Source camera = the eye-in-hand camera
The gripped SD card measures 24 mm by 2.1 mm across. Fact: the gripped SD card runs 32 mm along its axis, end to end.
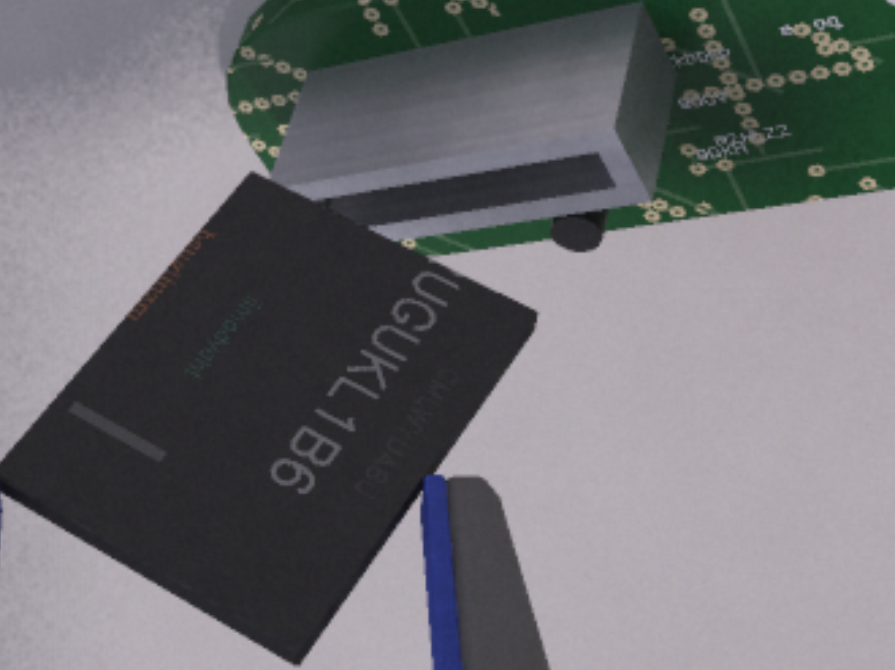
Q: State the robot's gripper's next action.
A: Swing the gripped SD card's back end 17° to the right and 2° nearer to the camera, pivoting on its leading end. Turn it 30° anticlockwise, as seen from its back end. Shift the gripped SD card 3.3 mm to the right and 4.5 mm further from the camera. Then guide it straight in.

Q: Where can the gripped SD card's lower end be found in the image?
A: (391, 247)

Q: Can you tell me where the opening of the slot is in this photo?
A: (451, 195)

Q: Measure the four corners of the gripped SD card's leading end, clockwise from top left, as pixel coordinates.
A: (252, 169), (539, 310), (536, 328), (252, 187)

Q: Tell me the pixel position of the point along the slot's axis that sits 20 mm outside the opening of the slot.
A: (394, 398)

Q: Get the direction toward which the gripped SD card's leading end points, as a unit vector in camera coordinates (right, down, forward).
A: [0.55, -0.65, 0.52]

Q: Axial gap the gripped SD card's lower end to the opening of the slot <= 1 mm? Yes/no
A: No

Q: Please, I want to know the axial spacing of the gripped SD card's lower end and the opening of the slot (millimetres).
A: 10.3 mm

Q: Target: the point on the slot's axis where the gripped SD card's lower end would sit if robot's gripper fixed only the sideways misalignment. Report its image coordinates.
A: (423, 296)

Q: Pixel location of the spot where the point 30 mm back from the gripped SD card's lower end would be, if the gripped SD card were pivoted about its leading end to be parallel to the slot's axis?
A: (286, 595)

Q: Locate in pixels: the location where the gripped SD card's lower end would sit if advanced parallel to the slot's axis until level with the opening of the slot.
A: (421, 146)
